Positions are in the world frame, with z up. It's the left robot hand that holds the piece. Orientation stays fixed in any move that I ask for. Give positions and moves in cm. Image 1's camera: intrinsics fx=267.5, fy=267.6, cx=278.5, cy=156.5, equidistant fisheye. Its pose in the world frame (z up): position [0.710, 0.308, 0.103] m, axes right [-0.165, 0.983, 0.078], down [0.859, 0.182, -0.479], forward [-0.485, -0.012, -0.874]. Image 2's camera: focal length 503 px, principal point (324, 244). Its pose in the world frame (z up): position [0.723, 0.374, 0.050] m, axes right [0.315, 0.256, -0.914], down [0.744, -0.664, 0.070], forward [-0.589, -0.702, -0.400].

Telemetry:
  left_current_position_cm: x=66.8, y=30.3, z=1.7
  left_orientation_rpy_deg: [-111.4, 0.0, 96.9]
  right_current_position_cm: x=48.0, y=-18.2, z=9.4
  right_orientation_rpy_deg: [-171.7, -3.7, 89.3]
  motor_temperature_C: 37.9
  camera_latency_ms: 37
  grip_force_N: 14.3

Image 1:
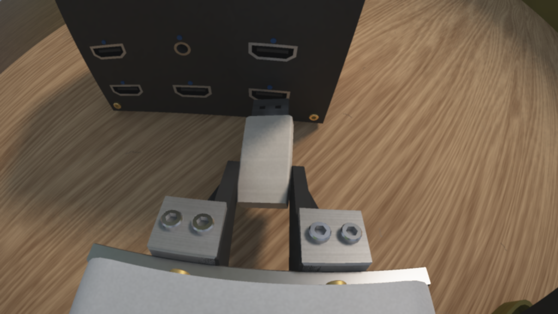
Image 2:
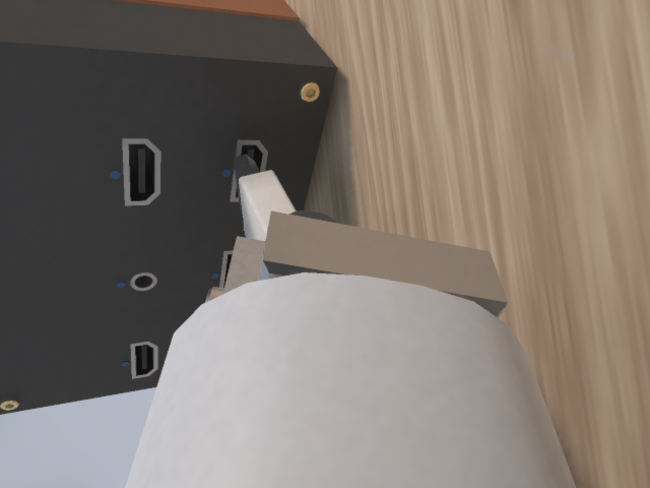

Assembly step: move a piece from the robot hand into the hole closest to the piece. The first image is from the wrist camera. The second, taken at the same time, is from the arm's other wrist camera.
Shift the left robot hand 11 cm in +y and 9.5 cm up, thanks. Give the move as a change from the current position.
x=0.0, y=11.0, z=9.5
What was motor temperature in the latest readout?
37.9 C
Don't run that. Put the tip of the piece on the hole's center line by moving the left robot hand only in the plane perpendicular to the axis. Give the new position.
x=66.8, y=30.2, z=1.5
